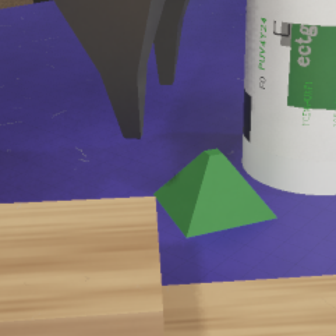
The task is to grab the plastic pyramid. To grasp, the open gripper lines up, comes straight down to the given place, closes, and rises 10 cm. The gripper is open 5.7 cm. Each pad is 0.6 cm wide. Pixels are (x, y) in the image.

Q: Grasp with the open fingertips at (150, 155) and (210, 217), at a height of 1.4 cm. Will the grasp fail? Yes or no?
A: Yes
